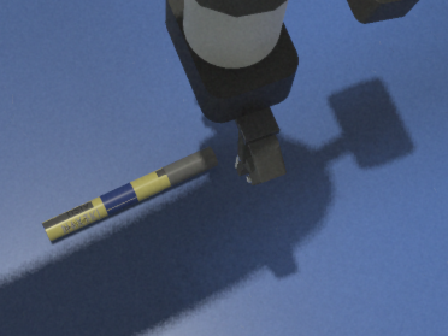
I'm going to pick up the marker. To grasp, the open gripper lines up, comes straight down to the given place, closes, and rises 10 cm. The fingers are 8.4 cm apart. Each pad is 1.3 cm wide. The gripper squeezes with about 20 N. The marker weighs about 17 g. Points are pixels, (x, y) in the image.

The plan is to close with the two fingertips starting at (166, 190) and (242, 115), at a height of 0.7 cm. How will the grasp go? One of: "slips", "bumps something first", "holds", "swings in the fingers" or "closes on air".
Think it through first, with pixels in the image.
Way in: a finger hits the marker at (160, 182).
Answer: bumps something first
